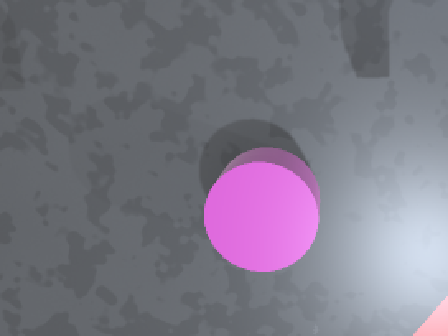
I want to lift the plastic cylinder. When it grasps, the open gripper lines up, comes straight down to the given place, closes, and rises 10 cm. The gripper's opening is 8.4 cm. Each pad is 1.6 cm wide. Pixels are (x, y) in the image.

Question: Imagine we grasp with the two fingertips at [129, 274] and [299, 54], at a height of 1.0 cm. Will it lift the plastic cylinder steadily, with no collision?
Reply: No.
